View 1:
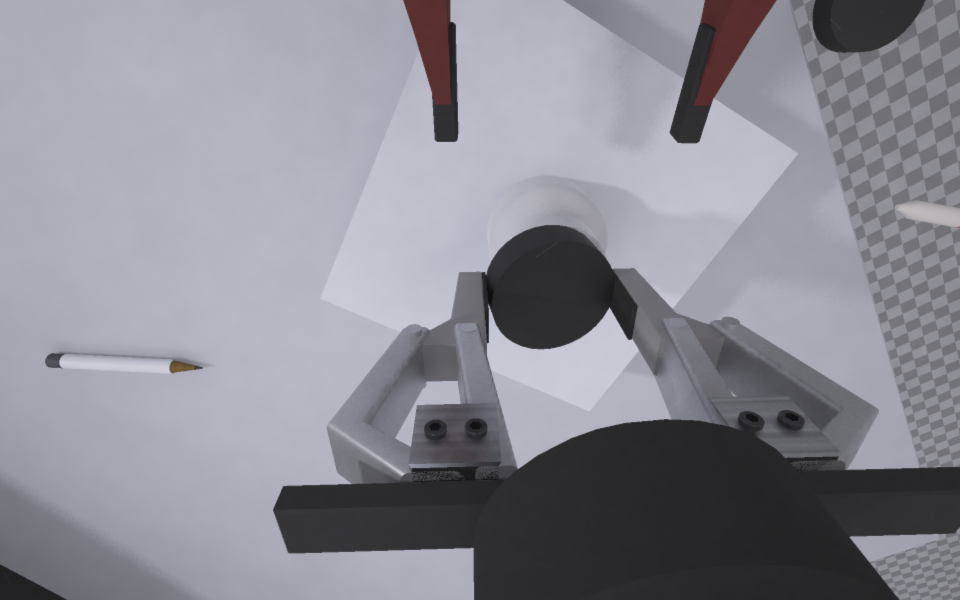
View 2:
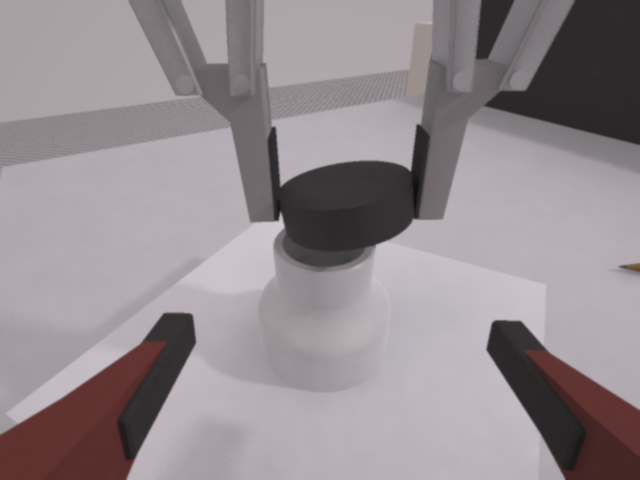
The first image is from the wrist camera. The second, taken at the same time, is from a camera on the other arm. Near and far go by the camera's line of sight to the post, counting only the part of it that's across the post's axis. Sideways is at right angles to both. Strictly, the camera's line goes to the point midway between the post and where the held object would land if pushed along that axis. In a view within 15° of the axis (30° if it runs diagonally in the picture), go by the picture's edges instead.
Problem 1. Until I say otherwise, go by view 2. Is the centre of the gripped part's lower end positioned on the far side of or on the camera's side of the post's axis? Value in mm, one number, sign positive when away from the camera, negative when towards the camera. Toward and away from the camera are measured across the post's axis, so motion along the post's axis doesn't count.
-1.6

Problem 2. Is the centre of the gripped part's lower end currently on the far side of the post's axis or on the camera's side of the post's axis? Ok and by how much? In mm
1.6 mm to the camera's side
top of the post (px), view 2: x=324, y=241
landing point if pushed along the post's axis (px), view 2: x=347, y=244

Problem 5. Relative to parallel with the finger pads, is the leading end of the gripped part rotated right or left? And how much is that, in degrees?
8 degrees right
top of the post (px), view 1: x=559, y=272
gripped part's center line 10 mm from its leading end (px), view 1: x=551, y=293
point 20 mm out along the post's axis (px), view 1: x=569, y=295

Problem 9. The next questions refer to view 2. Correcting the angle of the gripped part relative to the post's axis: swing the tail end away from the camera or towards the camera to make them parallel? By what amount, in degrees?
5 degrees towards

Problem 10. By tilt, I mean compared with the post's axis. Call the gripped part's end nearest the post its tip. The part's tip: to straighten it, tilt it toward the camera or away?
Away, by 5°.
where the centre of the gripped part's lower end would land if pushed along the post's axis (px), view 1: x=539, y=268
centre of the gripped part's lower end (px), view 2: x=348, y=219
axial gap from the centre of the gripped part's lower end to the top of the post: 10.6 mm

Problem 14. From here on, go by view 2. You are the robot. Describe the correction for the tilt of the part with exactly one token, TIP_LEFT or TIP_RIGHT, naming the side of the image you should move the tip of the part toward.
TIP_LEFT

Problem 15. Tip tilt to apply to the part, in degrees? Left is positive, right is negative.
+9°
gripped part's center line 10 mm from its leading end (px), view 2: x=344, y=192
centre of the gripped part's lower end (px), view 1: x=542, y=279
